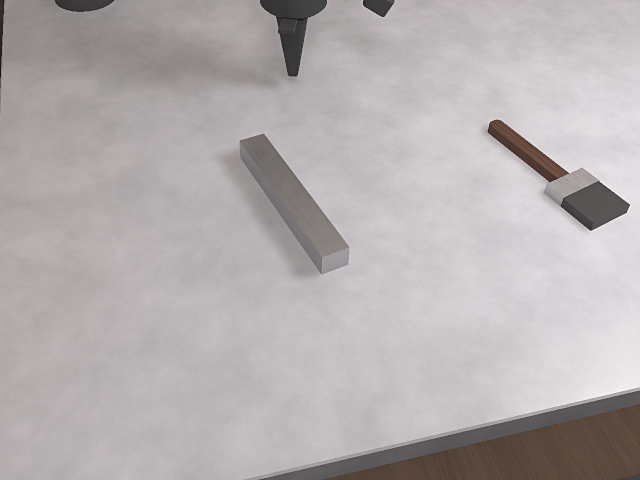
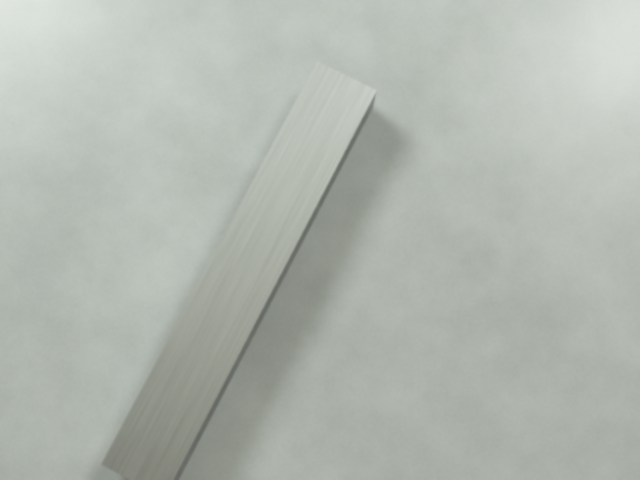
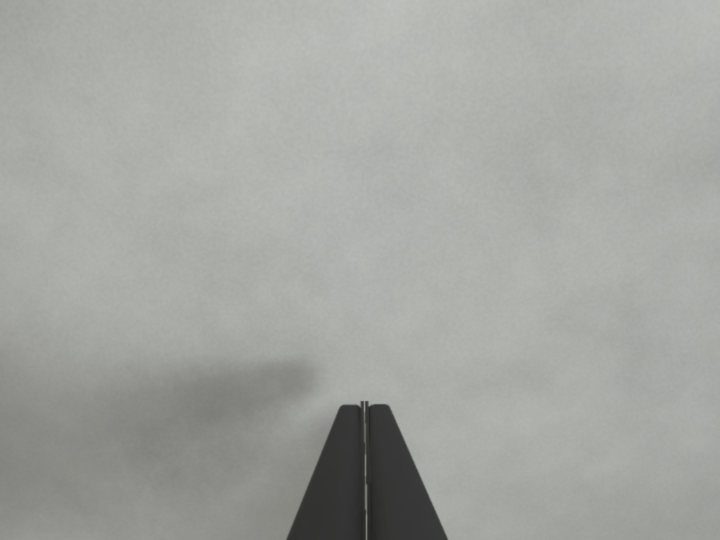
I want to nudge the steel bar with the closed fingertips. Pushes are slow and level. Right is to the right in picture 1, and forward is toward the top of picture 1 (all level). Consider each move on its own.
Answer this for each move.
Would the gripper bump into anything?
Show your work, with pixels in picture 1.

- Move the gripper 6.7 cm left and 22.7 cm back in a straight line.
Path of the gripper's tip: [293, 74] to [224, 193]
Height above the table: 2.2 cm to 2.2 cm
After 12.7 cm, a finger hits the steel bar at [263, 133].
Answer: Yes

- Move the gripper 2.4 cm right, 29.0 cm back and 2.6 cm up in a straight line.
Path of the gripper's tip: [293, 74] to [310, 217]
Height above the table: 2.2 cm to 4.9 cm
Nothing is in the way.
Answer: No

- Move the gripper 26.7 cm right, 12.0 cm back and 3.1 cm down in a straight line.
Path of the gripper's tip: [293, 74] to [513, 157]
Height above the table: 2.2 cm to -0.9 cm
After 21.1 cm, a finger hits the table at [454, 133].
Answer: Yes

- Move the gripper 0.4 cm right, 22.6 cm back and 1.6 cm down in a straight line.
Path of the gripper's tip: [293, 74] to [291, 204]
Height above the table: 2.2 cm to 0.7 cm
After 16.9 cm, a finger hits the steel bar at [284, 160].
Answer: Yes
